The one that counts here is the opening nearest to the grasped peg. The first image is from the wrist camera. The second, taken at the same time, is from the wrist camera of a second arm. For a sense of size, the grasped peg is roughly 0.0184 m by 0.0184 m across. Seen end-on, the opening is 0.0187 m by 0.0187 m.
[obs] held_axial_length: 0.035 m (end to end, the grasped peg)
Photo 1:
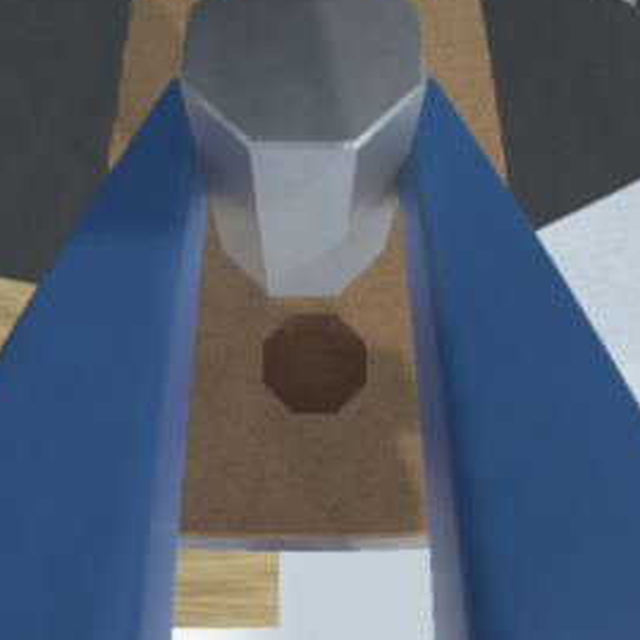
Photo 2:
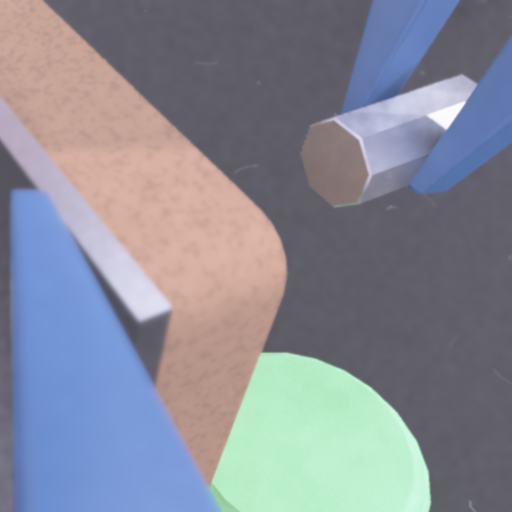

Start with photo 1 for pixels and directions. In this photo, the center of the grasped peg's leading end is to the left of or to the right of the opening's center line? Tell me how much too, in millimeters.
1.8 mm left

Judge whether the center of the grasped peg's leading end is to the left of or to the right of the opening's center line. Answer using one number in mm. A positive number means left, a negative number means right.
+1.8

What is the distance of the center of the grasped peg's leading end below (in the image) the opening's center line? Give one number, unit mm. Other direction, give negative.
-5.0

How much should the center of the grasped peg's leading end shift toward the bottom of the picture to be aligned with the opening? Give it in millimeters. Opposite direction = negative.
+5.0
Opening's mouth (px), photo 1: [314, 362]
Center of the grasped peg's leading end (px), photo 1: [303, 221]
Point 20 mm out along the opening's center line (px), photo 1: [315, 335]
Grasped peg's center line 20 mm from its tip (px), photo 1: [303, 138]
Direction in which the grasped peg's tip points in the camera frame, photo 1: [0.00, 0.45, 0.89]
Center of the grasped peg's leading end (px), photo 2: [333, 164]
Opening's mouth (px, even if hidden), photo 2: [116, 232]
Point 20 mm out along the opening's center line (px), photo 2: [207, 200]
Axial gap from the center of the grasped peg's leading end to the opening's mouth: 53.9 mm
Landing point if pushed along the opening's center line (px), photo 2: [109, 245]
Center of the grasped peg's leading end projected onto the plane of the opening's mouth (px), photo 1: [304, 336]

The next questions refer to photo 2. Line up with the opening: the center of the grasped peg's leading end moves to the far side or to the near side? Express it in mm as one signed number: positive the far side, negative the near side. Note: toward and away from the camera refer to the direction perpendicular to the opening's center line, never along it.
-5.0

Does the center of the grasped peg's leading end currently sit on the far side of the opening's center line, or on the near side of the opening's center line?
Far side
